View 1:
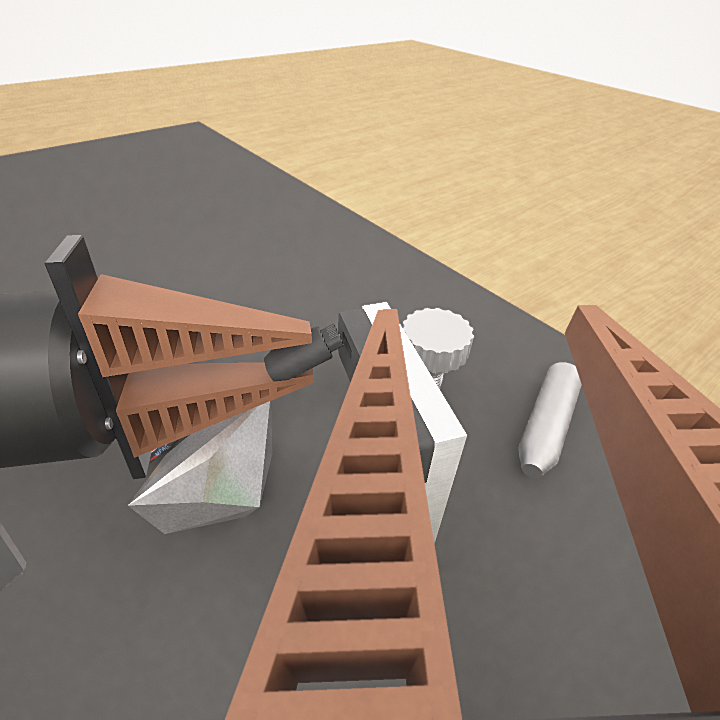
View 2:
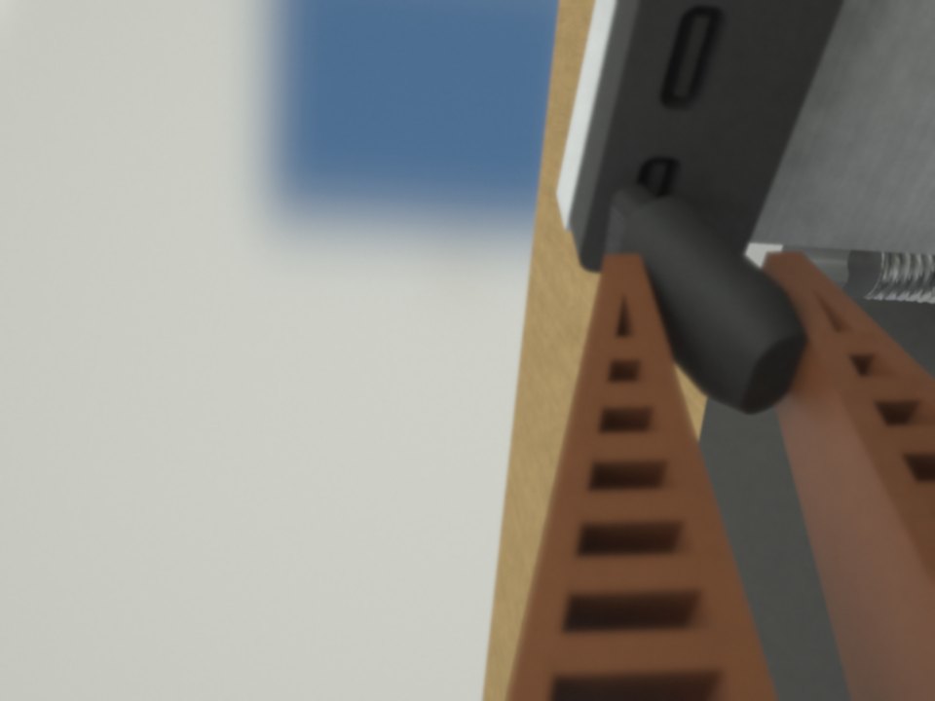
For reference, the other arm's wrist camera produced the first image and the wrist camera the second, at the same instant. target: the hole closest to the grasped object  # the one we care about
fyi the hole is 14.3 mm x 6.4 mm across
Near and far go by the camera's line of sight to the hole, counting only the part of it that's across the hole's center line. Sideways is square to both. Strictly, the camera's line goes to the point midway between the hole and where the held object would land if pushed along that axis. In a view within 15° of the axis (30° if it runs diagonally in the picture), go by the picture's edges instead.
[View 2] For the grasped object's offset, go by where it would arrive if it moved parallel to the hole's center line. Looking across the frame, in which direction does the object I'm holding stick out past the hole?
To the left.

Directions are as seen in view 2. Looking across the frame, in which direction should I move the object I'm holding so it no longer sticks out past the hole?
To the right.

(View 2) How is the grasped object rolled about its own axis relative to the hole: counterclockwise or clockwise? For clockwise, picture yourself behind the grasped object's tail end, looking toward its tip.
counterclockwise

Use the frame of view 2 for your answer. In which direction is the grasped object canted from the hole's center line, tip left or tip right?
left

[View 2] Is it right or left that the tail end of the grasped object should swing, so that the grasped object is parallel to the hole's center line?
left

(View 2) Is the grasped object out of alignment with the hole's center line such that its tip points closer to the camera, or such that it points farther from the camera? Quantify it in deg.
closer, 11 degrees

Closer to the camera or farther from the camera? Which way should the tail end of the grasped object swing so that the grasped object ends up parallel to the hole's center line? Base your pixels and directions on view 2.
closer
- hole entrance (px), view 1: [346, 344]
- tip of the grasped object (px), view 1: [338, 334]
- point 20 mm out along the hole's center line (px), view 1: [302, 352]
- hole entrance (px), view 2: [652, 199]
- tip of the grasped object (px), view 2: [623, 224]
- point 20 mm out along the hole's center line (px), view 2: [683, 282]
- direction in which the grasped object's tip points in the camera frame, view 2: [-0.42, -0.63, 0.66]
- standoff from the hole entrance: 3 mm
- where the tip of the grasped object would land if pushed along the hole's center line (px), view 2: [619, 214]
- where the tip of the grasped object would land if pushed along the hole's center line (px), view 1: [345, 333]
